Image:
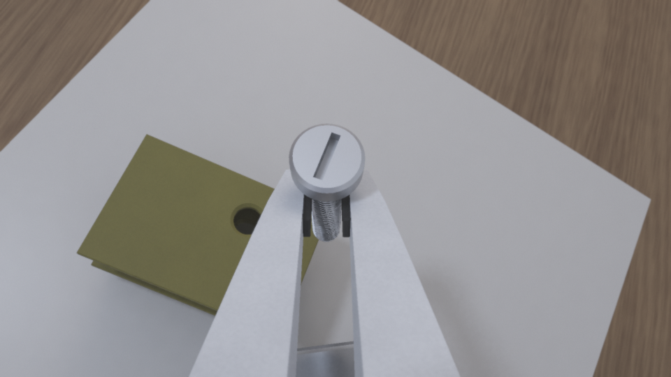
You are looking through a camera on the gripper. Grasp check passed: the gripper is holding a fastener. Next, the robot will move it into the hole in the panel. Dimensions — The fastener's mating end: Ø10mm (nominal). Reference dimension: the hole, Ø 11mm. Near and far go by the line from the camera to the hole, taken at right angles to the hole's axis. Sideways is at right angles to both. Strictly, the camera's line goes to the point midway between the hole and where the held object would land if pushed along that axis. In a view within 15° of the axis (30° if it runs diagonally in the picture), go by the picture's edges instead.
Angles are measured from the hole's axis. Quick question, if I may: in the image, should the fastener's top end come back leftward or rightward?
It should come back 11° rightward.
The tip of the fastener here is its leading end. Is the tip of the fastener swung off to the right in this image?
Yes.
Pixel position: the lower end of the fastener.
(326, 229)
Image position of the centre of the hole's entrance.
(248, 219)
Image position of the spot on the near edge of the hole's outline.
(242, 232)
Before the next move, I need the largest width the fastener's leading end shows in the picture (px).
26
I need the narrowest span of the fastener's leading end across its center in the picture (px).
25
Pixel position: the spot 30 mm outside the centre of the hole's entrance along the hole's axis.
(253, 195)
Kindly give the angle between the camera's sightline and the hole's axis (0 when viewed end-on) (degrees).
16
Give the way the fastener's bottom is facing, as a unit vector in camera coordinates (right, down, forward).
[-0.02, 0.36, 0.93]
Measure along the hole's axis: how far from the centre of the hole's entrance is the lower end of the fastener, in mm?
13.6 mm
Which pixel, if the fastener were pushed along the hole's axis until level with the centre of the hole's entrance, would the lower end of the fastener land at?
(319, 238)
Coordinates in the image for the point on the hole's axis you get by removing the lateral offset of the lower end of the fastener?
(250, 209)
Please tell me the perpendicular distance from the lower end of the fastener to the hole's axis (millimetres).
28.1
